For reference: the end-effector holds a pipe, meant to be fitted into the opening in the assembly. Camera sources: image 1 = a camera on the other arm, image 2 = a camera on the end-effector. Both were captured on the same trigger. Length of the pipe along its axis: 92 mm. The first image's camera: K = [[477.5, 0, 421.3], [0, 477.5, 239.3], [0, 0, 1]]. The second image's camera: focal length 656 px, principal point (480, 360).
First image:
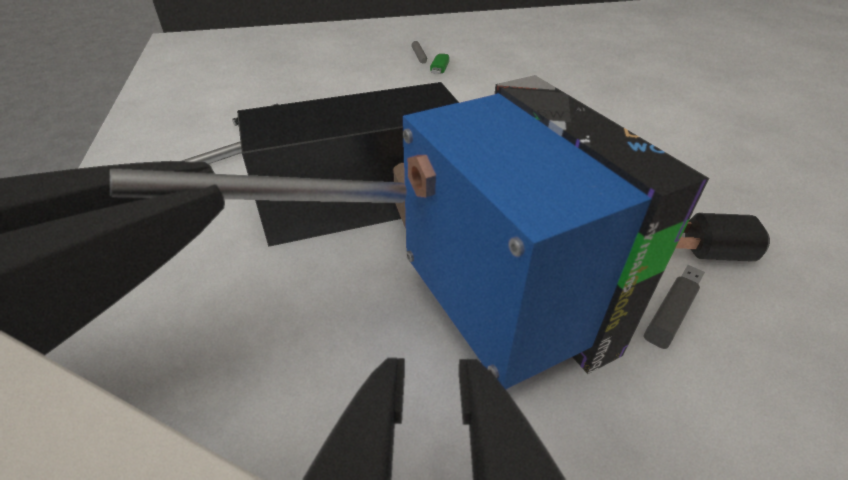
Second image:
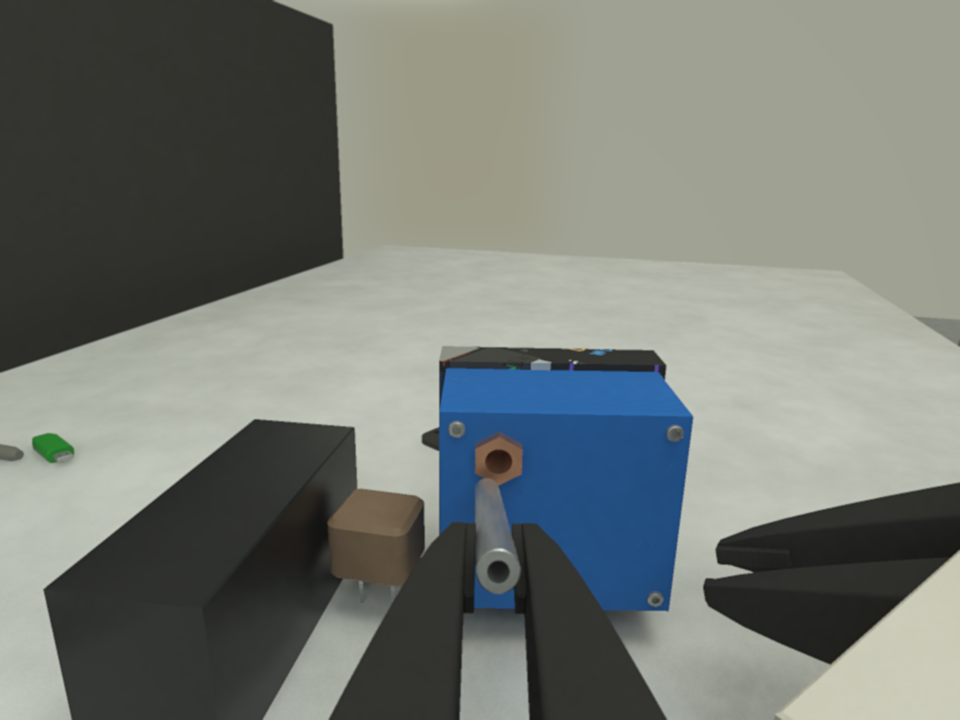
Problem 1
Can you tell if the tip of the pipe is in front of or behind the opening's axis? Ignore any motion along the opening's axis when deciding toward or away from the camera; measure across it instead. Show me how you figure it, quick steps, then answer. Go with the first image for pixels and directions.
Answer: The first image: tip at (401, 192), opening at (416, 177)
The second image: tip at (486, 490), opening at (498, 461)
Let g be the gap along the axis, d the offset away from the first image's camera, and s the offset downward in the first image
s ≈ 3.8 mm
In the first image it looks 7.1 mm out along the axis: 0.93 g + 0.37 d = 7.1
In the second image it looks -4.1 mm across the axis (right is positive): -0.83 d + 0.56 s = -4.1
Solving: g = 4.6 mm, d = 7.5 mm
So: behind
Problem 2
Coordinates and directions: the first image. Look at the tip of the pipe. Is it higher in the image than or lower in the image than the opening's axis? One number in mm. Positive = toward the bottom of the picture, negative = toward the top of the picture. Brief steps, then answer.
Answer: Tip at (401, 192), opening at (416, 177)
Gap along the axis ≈ 4.7 mm
Pushed straight in, it lands at (412, 189)
Its miss has a component of 10.3 px toward the bottom of the picture
Scale that way ≈ 2.71 px/mm
Offset = 10.3 / 2.71 = 3.8 mm
So: 3.8
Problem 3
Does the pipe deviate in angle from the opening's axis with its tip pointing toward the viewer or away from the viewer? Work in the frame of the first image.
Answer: away
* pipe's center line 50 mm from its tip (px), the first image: (267, 188)
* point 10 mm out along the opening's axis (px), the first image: (391, 184)
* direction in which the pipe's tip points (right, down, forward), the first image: [0.83, -0.03, 0.56]
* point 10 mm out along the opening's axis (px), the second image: (499, 476)
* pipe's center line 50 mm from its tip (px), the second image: (491, 522)
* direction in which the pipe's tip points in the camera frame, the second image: [-0.01, 0.05, 1.00]
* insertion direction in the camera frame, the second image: [0.00, -0.31, 0.95]
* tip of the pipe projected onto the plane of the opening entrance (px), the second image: (486, 483)
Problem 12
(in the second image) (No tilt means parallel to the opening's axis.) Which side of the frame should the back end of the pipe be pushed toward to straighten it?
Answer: Left
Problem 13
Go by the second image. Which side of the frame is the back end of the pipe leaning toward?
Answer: Right
